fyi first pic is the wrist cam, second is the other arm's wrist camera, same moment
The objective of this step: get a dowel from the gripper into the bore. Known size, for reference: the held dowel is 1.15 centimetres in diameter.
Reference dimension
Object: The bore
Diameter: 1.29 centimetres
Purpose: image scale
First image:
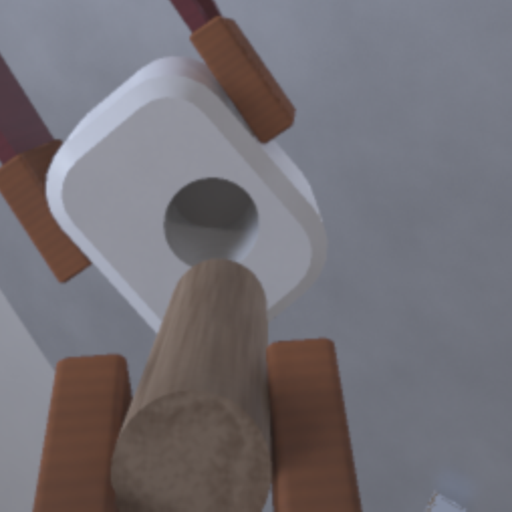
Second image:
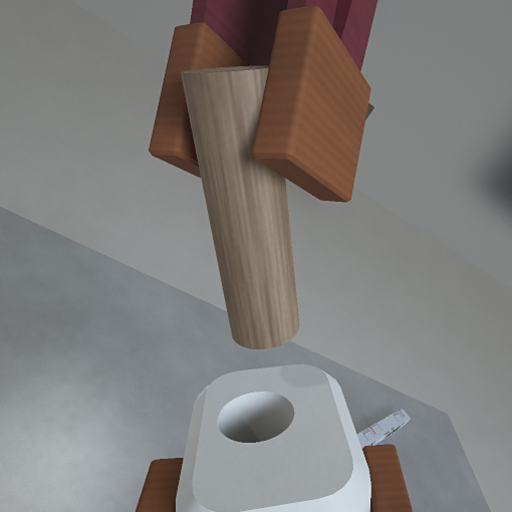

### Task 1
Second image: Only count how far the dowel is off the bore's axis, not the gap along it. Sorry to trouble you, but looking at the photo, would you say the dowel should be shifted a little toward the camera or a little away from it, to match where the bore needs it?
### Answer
toward
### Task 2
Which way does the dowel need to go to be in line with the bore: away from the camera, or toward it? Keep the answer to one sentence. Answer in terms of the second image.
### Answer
It needs to go toward the camera.
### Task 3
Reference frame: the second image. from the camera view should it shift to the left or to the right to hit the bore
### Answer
to the left
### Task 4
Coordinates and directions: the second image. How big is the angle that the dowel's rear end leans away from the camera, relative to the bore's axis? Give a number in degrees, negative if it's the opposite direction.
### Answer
-8
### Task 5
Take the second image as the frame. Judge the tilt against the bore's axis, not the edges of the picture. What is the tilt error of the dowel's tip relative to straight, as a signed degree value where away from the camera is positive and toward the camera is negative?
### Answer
+8°
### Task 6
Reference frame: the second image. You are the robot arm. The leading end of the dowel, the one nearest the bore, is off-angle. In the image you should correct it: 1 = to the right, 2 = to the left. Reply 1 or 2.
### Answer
2
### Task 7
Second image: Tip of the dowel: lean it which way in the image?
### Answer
Left
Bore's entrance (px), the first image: [211, 224]
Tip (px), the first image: [218, 307]
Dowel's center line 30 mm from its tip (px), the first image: [200, 415]
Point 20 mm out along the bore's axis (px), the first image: [210, 286]
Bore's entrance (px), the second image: [256, 415]
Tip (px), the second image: [265, 327]
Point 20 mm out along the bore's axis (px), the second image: [246, 307]
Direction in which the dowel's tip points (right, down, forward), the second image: [0.05, 0.88, 0.47]
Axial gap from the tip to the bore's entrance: 13.9 mm
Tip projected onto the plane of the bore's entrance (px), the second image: [270, 396]
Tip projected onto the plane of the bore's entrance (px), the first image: [218, 262]
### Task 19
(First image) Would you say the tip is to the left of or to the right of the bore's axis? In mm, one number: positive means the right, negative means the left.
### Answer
1.0
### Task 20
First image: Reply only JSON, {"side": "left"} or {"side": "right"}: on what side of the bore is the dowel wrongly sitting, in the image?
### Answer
{"side": "right"}
